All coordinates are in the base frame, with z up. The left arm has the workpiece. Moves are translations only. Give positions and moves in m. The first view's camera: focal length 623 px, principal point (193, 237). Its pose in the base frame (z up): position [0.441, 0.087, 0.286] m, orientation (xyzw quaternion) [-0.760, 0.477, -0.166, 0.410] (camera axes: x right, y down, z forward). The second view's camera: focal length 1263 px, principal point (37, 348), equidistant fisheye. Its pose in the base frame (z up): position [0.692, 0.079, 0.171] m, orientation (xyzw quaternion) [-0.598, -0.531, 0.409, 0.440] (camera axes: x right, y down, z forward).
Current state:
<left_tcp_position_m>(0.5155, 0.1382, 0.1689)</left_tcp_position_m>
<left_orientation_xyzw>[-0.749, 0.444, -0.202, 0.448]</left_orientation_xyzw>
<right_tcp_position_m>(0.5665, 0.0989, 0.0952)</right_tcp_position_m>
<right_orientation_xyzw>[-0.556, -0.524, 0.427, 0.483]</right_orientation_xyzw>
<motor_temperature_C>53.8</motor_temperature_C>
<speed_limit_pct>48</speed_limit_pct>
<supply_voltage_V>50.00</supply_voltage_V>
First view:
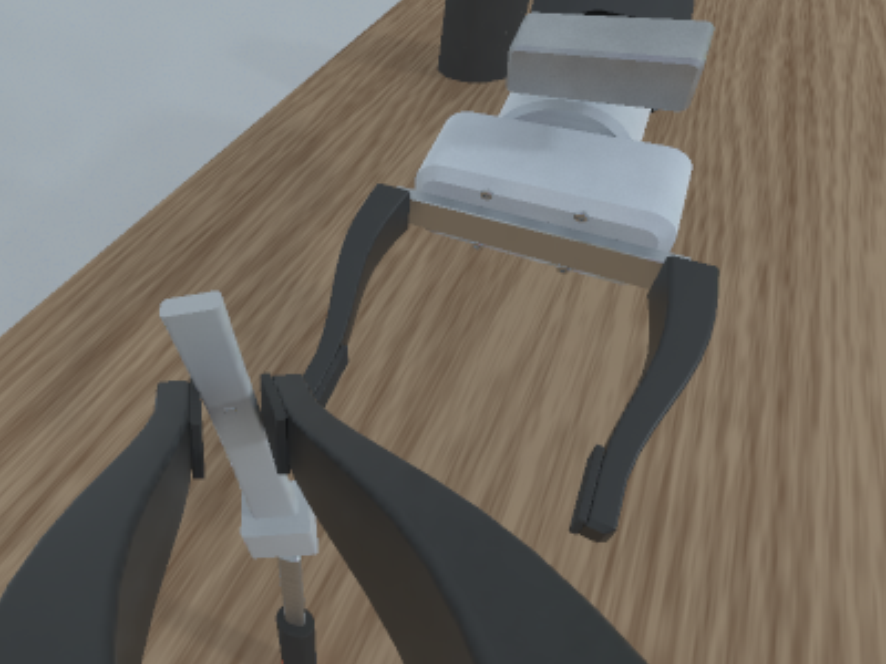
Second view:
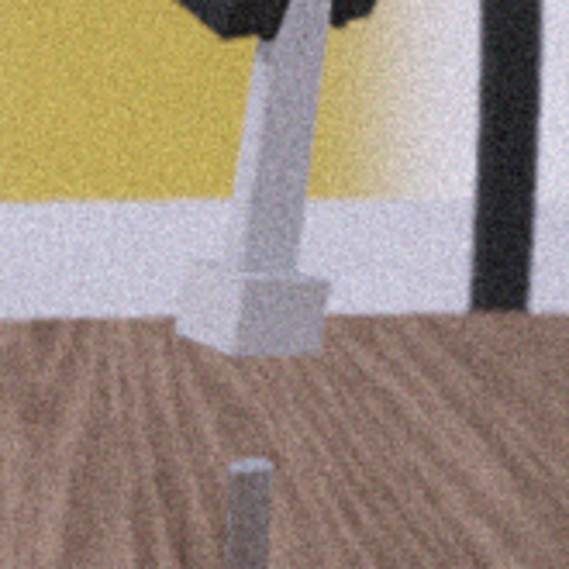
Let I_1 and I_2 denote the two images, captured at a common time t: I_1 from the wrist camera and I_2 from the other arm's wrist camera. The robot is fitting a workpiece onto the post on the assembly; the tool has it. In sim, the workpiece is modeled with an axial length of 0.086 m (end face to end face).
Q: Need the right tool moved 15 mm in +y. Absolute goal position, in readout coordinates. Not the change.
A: (0.5665, 0.1139, 0.0952)

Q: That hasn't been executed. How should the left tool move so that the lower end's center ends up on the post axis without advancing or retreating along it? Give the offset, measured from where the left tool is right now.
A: (0.0024, 0.0005, 0.0000)
